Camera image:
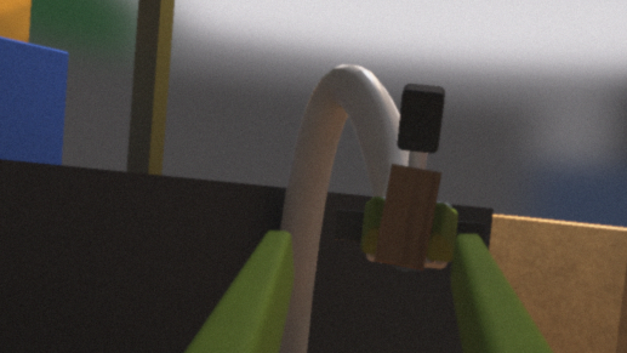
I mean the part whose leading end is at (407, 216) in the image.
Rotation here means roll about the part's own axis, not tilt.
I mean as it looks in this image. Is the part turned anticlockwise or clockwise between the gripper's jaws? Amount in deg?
5 degrees clockwise
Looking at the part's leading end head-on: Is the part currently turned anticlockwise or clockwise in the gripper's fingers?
Clockwise
